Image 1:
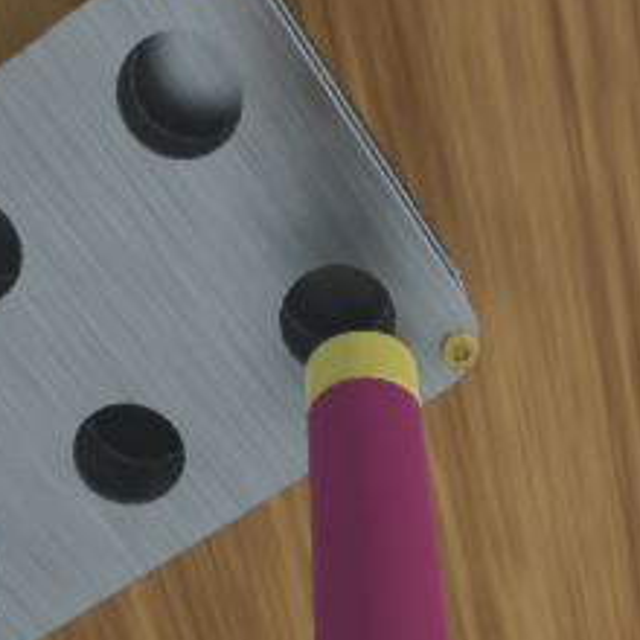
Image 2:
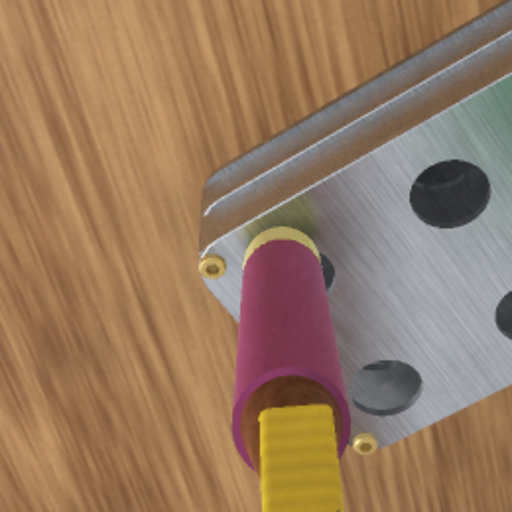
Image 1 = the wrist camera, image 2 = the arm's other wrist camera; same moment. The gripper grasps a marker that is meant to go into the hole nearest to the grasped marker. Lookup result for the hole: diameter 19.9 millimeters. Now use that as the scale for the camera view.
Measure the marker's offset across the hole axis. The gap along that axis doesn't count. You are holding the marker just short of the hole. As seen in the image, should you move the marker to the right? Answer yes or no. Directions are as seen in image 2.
Yes
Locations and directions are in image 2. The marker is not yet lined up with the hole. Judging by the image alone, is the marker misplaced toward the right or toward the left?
Toward the left
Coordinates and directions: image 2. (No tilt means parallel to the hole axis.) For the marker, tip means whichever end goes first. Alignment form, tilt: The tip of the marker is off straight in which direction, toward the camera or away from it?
The tip is off straight by 22° away from the camera.
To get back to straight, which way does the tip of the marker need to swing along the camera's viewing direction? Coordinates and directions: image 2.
Toward the camera
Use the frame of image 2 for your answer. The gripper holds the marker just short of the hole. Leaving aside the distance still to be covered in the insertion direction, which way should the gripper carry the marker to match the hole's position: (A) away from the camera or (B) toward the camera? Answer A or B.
A
